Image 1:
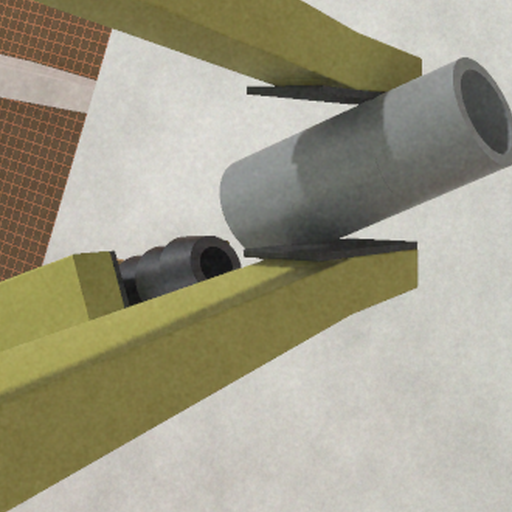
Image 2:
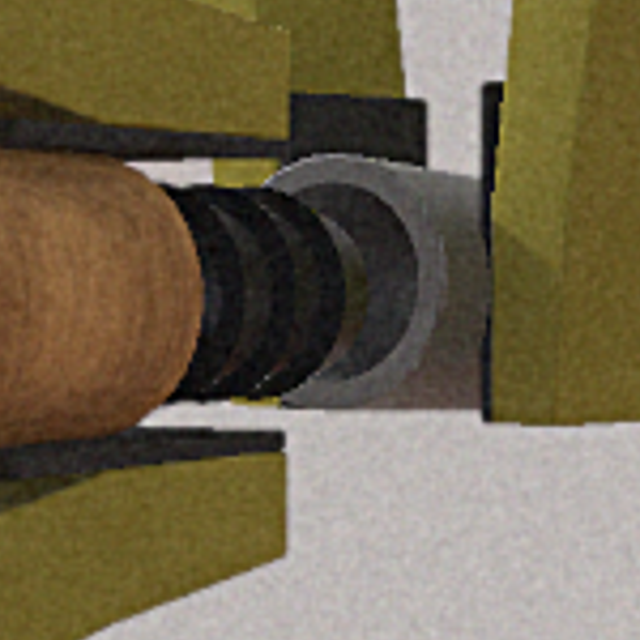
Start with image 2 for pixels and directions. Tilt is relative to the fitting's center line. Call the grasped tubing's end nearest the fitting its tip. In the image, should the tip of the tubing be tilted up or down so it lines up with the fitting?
down
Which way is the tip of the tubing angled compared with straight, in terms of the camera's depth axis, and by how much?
Toward the camera, 2°
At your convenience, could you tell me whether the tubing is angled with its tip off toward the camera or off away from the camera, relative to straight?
Toward
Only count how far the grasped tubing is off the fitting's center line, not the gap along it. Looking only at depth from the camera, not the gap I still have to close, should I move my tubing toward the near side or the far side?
Toward the near side.
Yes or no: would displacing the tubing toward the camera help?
Yes
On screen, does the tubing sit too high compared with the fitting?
Yes
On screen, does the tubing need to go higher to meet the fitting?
No
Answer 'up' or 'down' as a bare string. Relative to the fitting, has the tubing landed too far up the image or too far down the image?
up
